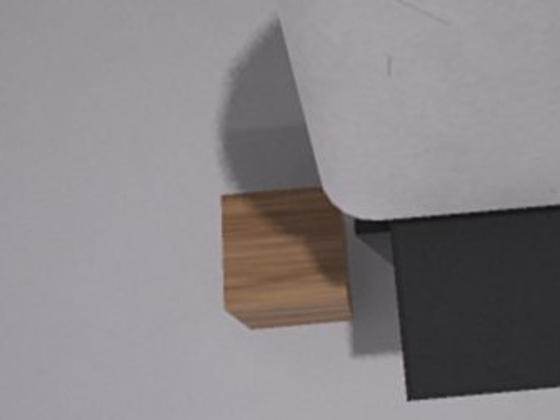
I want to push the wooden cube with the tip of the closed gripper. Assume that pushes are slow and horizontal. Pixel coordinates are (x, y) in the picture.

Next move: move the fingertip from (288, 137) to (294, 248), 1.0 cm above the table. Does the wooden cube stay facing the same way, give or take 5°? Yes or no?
Yes
